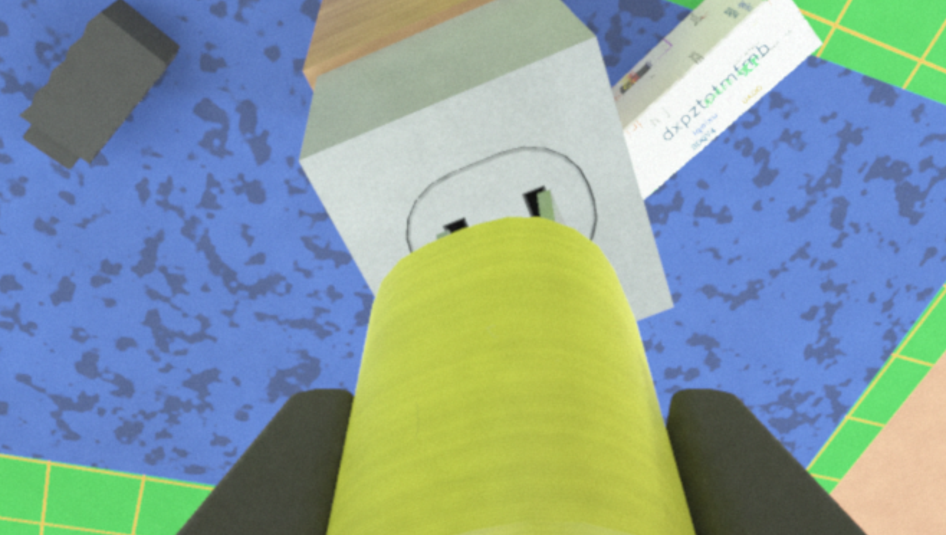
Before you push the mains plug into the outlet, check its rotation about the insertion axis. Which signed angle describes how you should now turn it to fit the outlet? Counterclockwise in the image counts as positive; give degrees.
-4°
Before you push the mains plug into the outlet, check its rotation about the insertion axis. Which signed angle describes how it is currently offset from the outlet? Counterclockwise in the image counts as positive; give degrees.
+4°
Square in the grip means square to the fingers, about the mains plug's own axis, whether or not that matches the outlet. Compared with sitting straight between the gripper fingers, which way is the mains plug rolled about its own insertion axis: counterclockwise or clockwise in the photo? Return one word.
counterclockwise
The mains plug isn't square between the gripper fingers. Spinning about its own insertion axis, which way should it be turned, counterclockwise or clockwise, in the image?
clockwise
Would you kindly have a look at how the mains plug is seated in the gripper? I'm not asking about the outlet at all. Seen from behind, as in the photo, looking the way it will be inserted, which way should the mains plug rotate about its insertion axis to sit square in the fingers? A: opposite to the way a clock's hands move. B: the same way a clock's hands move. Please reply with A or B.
B
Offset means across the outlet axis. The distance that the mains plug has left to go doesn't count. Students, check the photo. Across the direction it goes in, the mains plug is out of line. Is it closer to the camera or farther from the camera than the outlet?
Closer
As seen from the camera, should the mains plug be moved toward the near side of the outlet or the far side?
far
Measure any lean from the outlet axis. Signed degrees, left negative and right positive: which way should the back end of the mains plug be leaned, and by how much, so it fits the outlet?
+7°
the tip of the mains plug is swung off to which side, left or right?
right
